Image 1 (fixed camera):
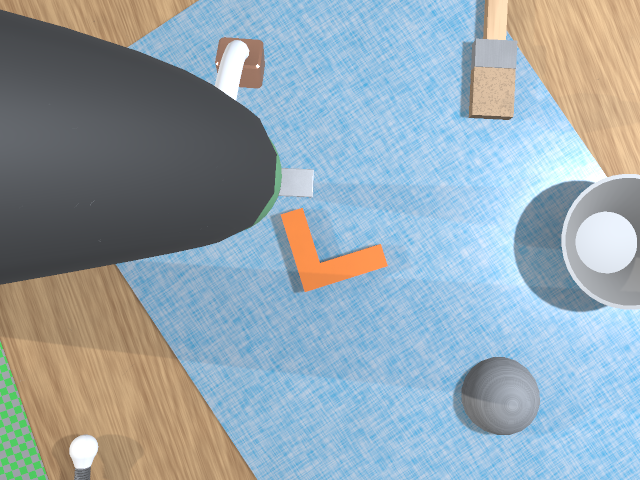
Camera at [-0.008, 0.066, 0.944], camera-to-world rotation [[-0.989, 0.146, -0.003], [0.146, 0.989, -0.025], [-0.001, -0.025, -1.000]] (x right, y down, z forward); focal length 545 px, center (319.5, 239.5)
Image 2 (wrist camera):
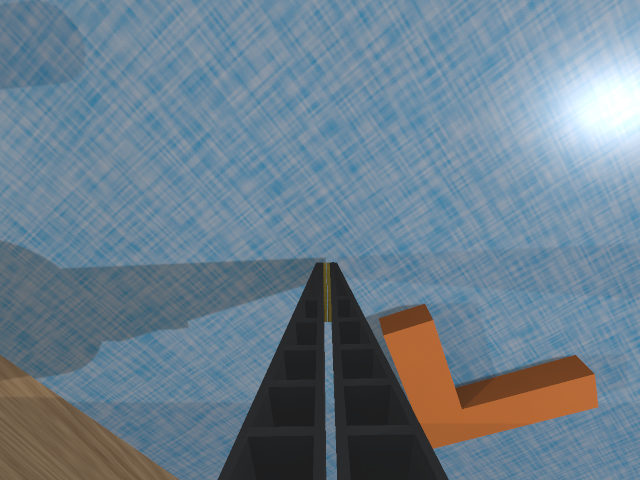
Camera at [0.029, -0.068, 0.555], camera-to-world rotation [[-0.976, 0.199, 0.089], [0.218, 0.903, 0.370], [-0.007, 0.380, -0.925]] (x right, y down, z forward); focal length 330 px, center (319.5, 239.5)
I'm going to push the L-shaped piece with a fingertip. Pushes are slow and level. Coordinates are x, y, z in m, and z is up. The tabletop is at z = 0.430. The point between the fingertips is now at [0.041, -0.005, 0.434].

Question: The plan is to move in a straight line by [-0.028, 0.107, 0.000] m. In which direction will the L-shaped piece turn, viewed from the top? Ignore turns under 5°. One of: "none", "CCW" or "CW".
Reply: none
